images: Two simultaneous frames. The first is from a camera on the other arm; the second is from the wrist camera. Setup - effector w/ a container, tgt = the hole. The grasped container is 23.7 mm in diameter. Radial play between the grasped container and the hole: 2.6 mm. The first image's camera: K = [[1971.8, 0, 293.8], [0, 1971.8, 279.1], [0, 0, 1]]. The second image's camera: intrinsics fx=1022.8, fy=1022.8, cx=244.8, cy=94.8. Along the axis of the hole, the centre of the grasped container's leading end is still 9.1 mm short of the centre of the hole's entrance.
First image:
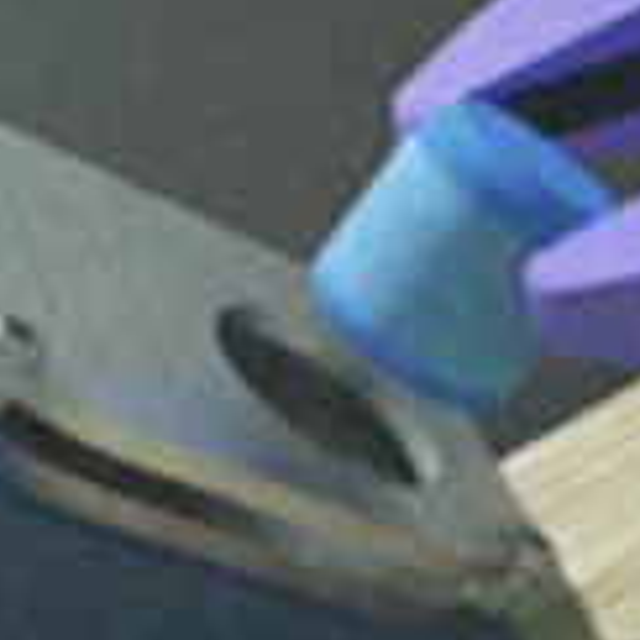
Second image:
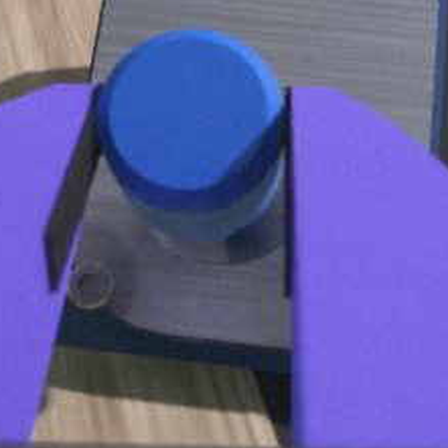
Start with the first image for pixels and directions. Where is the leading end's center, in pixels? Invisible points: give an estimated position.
(396, 347)
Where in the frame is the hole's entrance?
(328, 393)
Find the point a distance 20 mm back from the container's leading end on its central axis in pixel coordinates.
(512, 196)
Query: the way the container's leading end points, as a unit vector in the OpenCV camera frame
[-0.57, 0.76, 0.31]
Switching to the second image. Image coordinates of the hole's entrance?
(223, 172)
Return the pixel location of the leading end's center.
(201, 163)
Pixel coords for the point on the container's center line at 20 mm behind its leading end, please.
(191, 122)
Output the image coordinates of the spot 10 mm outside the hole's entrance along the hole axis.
(220, 155)
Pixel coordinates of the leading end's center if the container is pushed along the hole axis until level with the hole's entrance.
(205, 178)
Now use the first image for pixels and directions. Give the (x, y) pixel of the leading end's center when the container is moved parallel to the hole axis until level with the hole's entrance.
(345, 412)
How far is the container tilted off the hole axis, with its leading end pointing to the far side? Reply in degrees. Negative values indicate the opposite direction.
0.0
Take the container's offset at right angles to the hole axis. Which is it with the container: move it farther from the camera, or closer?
Move it farther from the camera, 1 mm.
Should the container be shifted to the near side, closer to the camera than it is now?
No
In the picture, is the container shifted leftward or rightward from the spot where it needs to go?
It's shifted rightward.
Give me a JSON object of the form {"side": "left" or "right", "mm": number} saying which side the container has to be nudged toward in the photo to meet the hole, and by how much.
{"side": "left", "mm": 3}
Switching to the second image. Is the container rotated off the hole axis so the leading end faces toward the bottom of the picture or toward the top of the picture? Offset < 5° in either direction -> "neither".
neither
